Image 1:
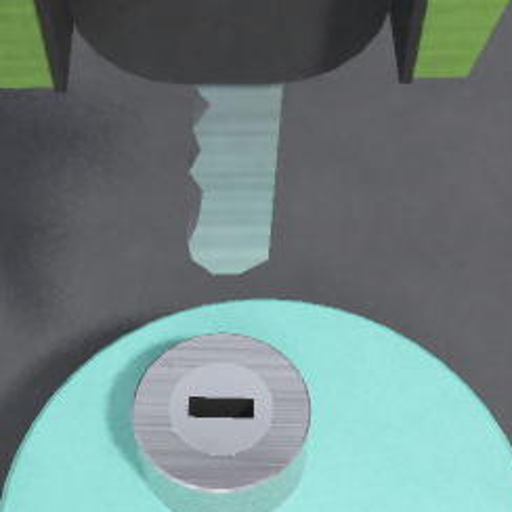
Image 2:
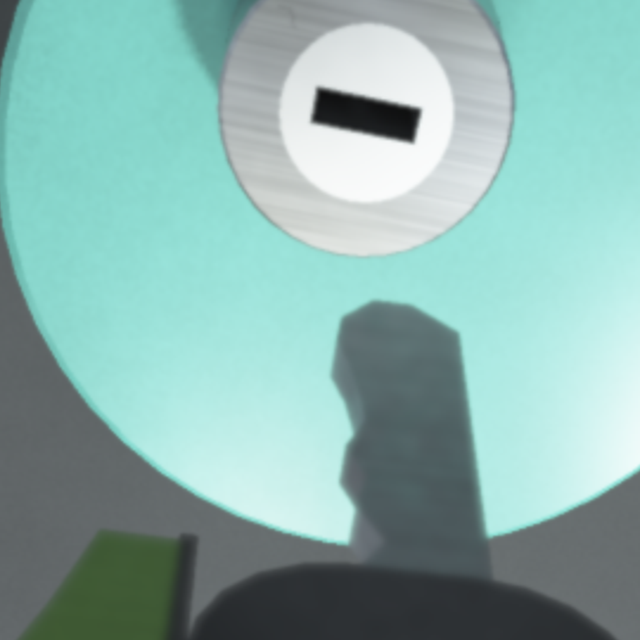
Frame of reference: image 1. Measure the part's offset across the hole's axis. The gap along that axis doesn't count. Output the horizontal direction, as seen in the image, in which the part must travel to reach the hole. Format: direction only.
left

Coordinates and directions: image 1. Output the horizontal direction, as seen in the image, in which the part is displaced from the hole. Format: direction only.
right

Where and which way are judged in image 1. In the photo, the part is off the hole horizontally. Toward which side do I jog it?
The left side

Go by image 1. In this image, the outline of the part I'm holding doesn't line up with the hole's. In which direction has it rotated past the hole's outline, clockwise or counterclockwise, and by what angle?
Counterclockwise, 2.9°.

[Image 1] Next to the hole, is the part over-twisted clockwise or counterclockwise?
counterclockwise

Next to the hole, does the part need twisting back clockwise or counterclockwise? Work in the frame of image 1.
clockwise

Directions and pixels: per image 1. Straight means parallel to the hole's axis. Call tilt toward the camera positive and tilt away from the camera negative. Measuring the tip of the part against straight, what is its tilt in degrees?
-4.2°

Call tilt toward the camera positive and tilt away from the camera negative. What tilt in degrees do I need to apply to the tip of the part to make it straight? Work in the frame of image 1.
+4.2°

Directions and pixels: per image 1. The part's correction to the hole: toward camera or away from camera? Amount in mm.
Away from camera, 1.7 mm.

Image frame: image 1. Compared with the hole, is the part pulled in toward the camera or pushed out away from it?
Pulled in
